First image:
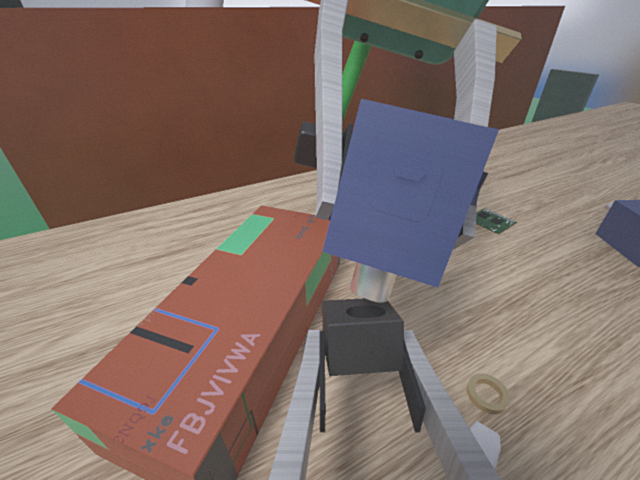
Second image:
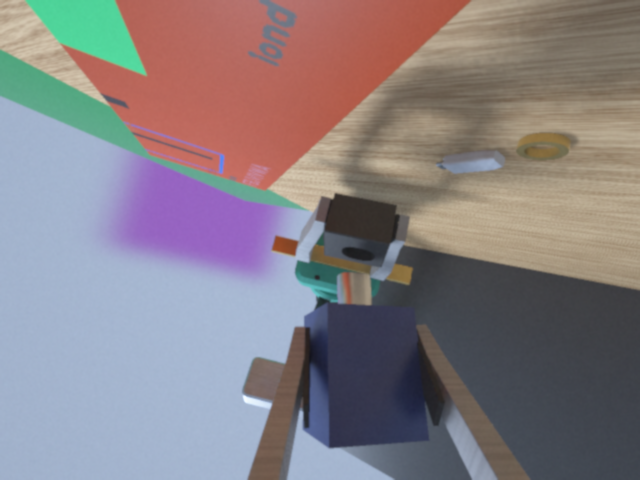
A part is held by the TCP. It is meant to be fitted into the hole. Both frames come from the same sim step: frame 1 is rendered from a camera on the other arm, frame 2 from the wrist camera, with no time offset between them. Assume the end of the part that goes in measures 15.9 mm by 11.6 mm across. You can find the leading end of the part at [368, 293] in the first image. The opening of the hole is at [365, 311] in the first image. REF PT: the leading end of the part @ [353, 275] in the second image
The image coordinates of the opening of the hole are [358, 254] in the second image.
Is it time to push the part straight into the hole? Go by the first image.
Not yet. Tilt the part's rear end 16° left and 4° to the far side, pivoting on its leading end. Turn it 19° counterclockwise, as seen from its rear end. Shift the part 0.001 m left and 0.004 m to the far side. Then push it straight in.

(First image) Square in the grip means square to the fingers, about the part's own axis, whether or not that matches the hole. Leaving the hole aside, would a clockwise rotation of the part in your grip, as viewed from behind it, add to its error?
Yes
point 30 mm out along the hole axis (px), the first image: [366, 240]
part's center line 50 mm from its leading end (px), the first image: [408, 167]
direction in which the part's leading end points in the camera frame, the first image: [-0.23, 0.93, 0.29]
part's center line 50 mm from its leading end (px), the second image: [358, 391]
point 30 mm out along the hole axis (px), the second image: [345, 314]
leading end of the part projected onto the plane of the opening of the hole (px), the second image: [357, 258]
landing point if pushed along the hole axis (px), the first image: [368, 315]

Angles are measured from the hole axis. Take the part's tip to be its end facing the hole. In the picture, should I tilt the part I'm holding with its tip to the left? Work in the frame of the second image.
No

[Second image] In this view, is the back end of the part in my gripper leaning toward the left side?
No
